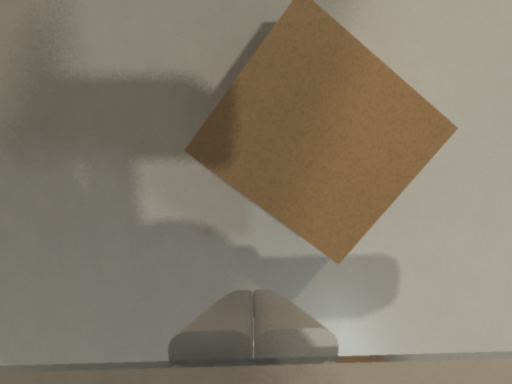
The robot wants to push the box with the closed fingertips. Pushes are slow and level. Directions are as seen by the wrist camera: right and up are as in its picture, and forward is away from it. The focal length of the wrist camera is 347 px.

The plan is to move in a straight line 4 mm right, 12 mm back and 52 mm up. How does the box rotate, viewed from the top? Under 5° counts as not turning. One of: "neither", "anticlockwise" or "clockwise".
clockwise

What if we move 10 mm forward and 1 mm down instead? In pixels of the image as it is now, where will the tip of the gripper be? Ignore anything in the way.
[252, 291]

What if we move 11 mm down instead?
[252, 326]

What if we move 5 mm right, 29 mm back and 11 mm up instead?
[268, 287]

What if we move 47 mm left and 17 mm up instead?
[125, 251]

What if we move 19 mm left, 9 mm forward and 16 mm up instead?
[203, 249]

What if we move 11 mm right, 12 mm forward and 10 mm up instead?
[280, 263]
